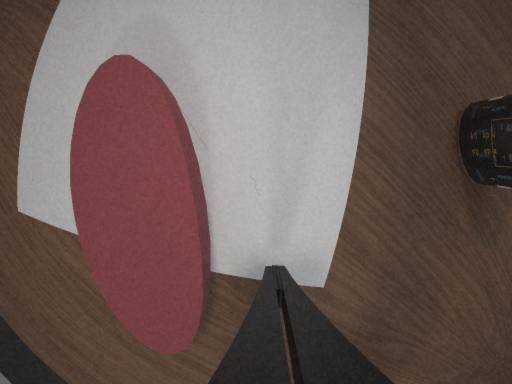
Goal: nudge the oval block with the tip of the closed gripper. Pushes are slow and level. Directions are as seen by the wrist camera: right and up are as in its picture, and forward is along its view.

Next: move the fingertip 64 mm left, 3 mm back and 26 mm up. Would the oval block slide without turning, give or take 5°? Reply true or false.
true

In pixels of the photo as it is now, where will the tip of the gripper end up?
(161, 227)

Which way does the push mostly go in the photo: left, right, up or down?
left

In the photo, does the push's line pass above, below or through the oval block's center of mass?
Through it
